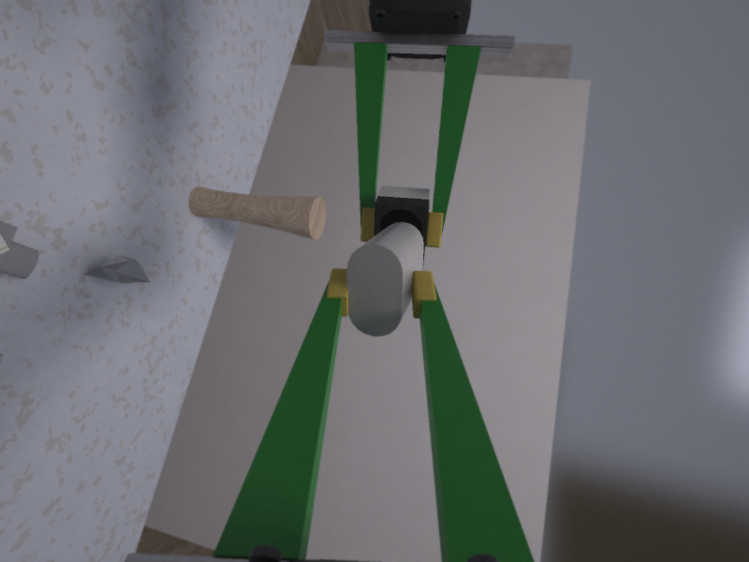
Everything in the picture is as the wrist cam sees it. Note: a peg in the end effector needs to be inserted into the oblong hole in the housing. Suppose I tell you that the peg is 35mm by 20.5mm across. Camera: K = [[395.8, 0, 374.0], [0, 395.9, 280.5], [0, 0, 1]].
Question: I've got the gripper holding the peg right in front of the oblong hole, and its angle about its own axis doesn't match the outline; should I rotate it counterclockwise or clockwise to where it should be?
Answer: Rotate it 3° clockwise.
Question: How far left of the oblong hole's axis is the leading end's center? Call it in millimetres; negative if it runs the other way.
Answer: -2.1
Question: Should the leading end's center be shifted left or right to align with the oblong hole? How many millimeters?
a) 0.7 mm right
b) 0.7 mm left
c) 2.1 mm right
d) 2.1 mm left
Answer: d
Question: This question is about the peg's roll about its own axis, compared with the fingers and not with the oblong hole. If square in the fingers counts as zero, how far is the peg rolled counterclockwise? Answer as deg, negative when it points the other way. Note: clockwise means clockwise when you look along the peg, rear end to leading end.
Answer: 1
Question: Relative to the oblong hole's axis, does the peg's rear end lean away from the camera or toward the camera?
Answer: toward
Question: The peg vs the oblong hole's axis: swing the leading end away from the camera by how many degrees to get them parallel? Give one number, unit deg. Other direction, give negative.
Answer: -10
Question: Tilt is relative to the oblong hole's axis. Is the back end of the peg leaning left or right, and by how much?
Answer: Left, 10°
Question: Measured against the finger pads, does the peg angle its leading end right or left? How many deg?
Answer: right, 14°
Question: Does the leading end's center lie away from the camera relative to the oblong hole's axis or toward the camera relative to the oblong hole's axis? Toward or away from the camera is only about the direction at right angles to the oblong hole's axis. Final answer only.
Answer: away
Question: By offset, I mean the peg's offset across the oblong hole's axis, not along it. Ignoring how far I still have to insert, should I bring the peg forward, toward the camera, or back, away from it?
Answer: I should bring it forward.
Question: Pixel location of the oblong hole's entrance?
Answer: (399, 244)
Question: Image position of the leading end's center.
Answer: (401, 259)
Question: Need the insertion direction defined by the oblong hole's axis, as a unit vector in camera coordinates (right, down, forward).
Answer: [0.12, -0.48, 0.87]
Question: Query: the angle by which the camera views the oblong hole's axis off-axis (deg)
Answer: 24°
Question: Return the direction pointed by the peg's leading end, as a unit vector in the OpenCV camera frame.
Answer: [0.27, -0.30, 0.92]
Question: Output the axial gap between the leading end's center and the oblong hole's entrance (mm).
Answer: 13.7 mm
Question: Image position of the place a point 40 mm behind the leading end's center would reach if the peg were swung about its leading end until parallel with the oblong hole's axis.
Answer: (394, 304)
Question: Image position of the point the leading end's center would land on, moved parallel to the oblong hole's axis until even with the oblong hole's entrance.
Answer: (403, 247)
